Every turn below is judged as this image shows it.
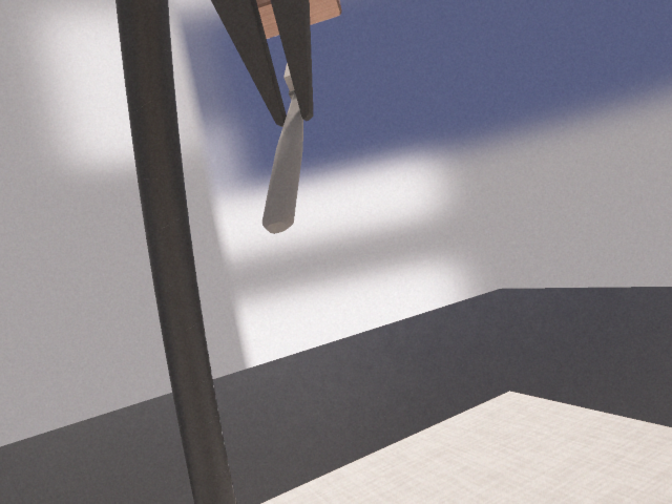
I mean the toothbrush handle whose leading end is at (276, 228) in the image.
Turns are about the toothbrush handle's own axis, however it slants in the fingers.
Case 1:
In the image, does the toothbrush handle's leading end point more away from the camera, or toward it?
Toward
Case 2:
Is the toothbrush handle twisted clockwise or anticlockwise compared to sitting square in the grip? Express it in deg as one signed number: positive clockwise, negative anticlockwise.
0
